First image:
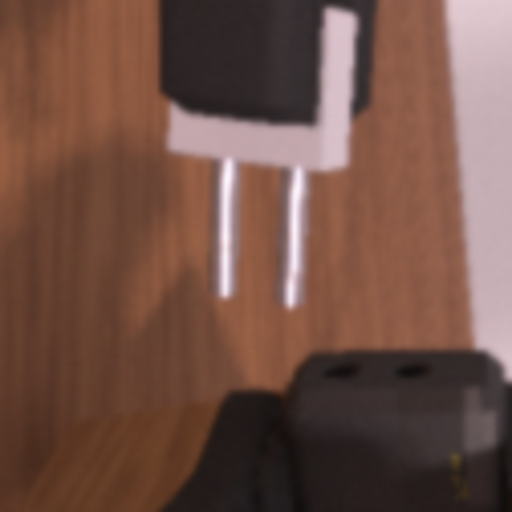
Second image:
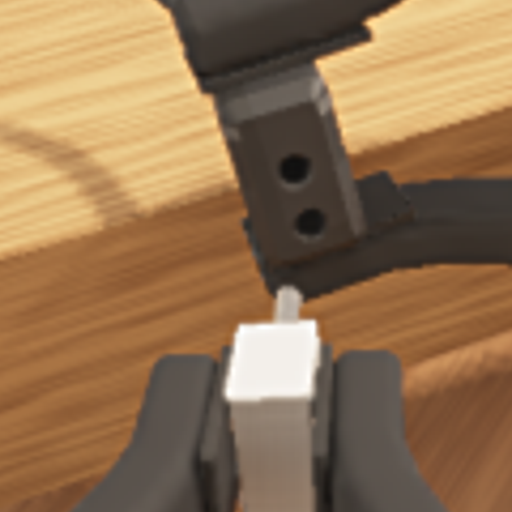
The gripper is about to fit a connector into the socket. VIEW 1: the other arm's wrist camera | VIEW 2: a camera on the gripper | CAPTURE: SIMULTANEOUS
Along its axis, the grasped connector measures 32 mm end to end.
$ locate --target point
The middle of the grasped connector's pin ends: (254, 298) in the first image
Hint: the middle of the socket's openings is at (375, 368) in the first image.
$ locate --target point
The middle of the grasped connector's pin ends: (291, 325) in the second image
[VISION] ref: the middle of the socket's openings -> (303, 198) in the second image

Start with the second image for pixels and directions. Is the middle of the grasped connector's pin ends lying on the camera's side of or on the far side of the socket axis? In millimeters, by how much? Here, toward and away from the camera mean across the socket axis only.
Far side, 13.9 mm
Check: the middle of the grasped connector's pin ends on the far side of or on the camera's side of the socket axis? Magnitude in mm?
Far side, 13.9 mm
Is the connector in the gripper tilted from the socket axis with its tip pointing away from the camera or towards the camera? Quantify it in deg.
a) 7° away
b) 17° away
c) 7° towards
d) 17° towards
a
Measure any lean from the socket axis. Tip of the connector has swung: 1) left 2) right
2
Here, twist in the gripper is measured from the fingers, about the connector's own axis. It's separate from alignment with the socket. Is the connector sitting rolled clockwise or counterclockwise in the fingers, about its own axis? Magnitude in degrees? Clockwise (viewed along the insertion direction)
Counterclockwise, 2°
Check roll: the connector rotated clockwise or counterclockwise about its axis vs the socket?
Clockwise
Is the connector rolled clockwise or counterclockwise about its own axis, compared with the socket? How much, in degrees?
Clockwise, 10°
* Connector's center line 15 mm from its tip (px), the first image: (260, 164)
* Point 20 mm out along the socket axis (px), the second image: (331, 274)
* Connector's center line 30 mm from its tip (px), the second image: (277, 451)
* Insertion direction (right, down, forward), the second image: [-0.24, -0.59, 0.77]
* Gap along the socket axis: 6.2 mm
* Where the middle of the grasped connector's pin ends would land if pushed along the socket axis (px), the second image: (284, 301)
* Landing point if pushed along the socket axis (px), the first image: (261, 347)
